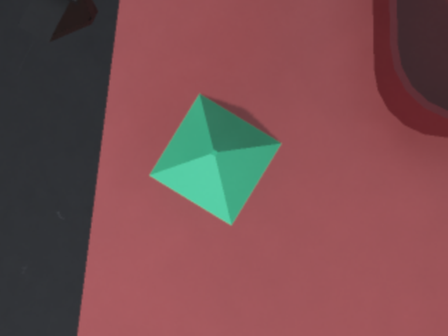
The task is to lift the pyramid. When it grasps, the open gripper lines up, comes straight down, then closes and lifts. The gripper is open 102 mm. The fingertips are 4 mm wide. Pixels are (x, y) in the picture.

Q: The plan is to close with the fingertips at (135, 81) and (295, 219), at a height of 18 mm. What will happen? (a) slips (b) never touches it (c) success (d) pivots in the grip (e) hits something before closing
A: a
